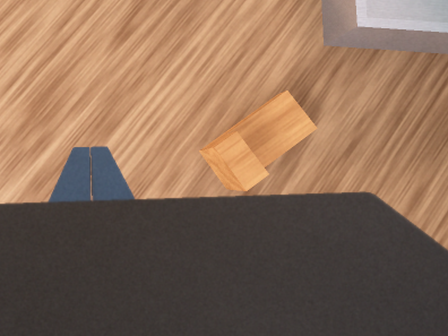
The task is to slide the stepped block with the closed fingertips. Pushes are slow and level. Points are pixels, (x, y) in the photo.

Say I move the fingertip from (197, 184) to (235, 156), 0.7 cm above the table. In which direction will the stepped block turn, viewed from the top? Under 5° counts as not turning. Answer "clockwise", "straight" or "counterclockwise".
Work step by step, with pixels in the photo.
In the photo, it goes mostly right.
The center of mass is at (251, 145).
The push's line passes through the center of mass.
Pushing right, through the center of mass, slides it with almost no turn.
Answer: straight
